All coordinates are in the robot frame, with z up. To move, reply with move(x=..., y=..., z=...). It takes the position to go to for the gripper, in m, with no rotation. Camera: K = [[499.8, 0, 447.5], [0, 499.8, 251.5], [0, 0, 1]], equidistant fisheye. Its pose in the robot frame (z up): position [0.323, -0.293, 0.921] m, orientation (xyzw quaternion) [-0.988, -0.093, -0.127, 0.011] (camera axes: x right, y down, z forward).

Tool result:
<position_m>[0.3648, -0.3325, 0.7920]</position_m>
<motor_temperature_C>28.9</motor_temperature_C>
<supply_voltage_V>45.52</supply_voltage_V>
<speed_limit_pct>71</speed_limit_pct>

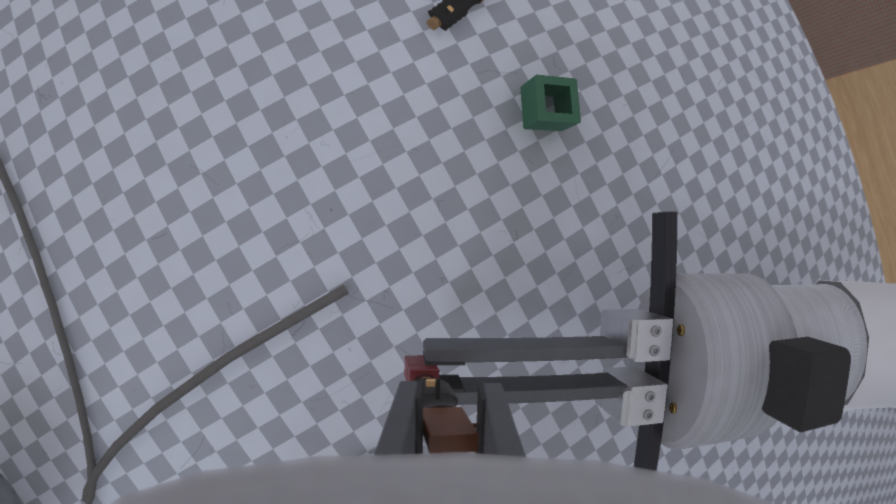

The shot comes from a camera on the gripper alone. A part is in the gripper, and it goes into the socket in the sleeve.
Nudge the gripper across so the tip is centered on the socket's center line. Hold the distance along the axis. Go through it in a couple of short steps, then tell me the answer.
Now at [0.3648, -0.3325, 0.7920]
Move by [-0.0003, -0.0001, 0.0000]
x: 0.3648 - 0.0003 = 0.3645
y: -0.3325 - 0.0001 = -0.3326
z: 0.7920 + 0.0000 = 0.7920
Answer: move(x=0.3645, y=-0.3326, z=0.7920)
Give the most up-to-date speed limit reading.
71%
